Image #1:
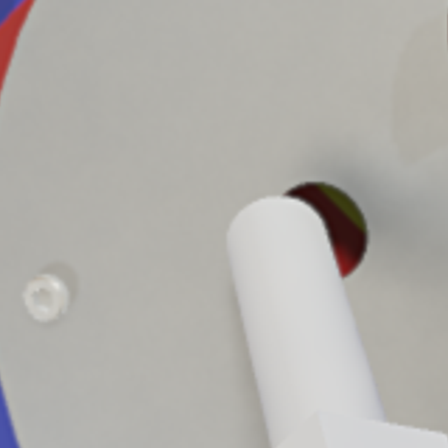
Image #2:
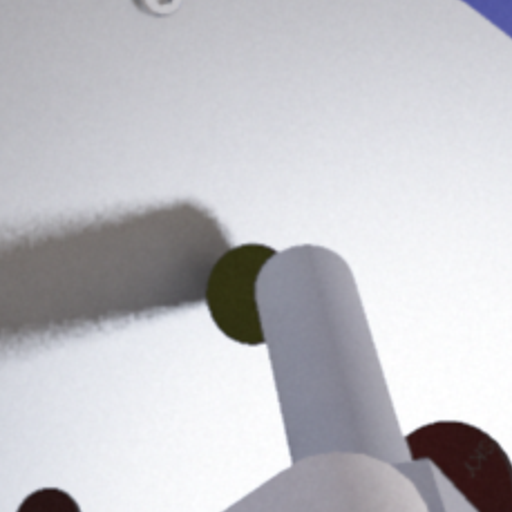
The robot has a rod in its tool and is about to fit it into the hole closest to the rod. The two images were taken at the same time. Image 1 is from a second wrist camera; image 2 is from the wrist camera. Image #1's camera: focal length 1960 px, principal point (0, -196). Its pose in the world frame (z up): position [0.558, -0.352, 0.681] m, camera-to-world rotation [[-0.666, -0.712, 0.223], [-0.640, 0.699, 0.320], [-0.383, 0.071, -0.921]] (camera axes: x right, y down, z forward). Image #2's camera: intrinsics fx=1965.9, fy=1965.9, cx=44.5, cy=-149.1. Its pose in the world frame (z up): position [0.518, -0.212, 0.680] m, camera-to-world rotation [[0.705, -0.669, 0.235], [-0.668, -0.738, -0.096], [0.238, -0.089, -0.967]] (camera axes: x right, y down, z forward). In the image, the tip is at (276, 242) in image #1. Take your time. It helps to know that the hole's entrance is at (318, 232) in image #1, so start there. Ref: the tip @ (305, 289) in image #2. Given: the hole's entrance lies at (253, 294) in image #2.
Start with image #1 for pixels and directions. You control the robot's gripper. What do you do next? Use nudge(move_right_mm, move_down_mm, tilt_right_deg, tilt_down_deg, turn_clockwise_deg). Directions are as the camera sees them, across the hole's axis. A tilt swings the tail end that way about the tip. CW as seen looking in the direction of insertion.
nudge(1.1, 1.1, -25, -16, 0)
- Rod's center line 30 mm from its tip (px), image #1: (325, 421)
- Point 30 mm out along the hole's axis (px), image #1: (217, 301)
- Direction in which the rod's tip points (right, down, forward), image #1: [0.00, -0.28, 0.96]
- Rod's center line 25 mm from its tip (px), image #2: (343, 434)
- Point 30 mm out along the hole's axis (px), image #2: (390, 315)
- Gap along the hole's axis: 10.4 mm
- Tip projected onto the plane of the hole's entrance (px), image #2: (262, 283)
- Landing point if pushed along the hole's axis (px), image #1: (308, 220)
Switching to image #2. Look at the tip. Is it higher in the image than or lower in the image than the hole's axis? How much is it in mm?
Higher, 1.2 mm
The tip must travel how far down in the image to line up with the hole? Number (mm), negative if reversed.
1.2
